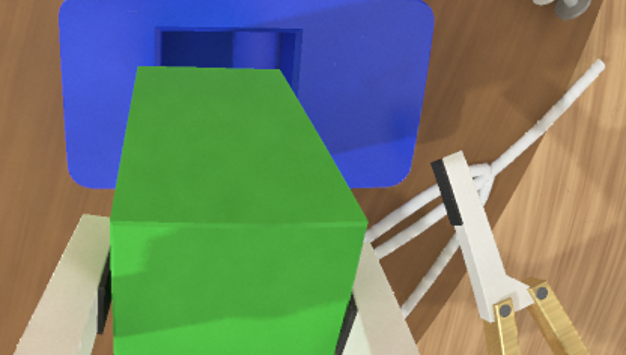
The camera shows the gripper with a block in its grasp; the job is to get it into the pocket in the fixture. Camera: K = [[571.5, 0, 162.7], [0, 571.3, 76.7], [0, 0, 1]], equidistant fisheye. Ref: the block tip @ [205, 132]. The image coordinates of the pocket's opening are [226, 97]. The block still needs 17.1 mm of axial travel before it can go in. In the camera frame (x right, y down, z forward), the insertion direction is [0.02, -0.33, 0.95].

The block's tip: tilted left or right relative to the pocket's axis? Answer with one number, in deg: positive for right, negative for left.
-1

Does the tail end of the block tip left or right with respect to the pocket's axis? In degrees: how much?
1 degree right

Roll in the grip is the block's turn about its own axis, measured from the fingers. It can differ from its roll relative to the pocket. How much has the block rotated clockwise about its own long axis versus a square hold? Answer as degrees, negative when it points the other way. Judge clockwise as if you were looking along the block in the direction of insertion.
-4

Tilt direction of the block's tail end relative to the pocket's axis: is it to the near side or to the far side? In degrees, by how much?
1 degree to the near side

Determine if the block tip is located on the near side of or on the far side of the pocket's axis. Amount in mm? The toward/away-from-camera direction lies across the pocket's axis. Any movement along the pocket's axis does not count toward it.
4 mm to the far side

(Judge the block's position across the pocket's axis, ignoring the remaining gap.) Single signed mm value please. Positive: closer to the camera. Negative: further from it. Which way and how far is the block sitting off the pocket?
-4

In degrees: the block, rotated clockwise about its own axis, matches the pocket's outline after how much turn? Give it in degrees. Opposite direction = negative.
-1

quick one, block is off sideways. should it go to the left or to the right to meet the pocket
to the right
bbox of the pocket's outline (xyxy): [160, 32, 296, 156]
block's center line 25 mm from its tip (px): [211, 168]
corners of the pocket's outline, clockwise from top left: [160, 32], [296, 34], [286, 156], [160, 156]
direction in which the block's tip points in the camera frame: [0.01, -0.31, 0.95]
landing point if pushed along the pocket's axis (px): [203, 112]
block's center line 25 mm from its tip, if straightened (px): [210, 169]
